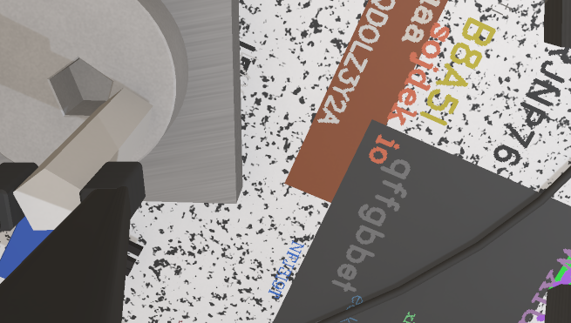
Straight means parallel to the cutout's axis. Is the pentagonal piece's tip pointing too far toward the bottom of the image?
No

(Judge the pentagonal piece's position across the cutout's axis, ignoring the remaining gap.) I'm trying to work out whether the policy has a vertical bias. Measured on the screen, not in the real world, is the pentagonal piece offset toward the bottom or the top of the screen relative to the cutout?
Bottom

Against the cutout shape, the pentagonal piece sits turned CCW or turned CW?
CCW

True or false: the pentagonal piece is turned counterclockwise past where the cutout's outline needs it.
True

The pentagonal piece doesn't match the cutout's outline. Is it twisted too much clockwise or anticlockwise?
anticlockwise

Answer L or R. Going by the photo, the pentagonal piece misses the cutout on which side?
R
